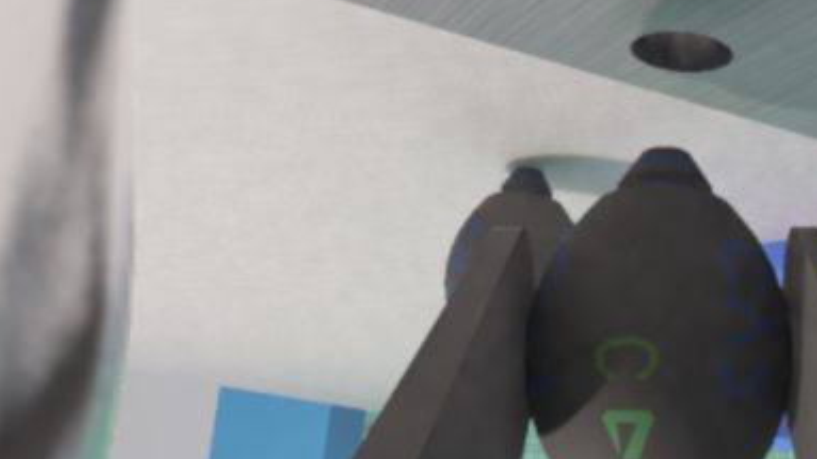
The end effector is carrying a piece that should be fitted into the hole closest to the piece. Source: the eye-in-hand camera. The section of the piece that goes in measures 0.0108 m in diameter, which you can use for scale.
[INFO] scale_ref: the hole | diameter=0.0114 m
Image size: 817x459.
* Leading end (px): [666, 156]
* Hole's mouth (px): [681, 52]
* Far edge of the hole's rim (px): [679, 72]
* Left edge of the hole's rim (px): [629, 48]
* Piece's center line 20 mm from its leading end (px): [659, 326]
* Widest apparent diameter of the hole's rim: 103 px
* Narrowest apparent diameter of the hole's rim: 40 px
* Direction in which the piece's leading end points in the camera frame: [0.04, -0.96, 0.28]
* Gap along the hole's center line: 9.9 mm
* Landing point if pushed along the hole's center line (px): [673, 73]
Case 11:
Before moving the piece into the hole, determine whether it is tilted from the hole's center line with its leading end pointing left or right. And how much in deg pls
Left, 2.7°
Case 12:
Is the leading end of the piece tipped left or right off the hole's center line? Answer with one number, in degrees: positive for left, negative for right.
2.7
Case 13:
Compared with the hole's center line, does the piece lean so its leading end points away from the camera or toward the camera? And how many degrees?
Away, 6.2°
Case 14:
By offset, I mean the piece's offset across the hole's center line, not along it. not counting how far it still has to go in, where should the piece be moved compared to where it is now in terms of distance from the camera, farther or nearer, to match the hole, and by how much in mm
nearer, 6.4 mm
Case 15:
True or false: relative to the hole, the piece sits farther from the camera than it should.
True
